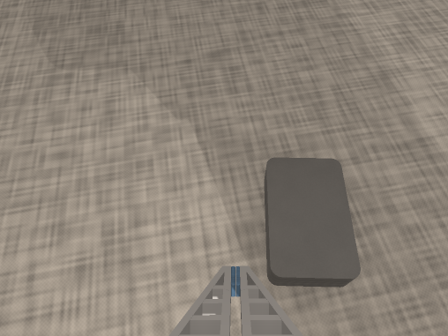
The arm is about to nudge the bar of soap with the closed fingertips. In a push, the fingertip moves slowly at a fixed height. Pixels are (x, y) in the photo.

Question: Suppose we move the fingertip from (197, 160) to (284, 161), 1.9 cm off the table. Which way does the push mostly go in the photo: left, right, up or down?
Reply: right

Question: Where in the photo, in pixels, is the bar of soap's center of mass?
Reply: (305, 218)

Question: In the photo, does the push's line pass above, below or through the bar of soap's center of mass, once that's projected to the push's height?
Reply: Above it

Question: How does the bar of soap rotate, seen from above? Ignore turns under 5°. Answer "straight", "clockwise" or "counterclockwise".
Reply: clockwise
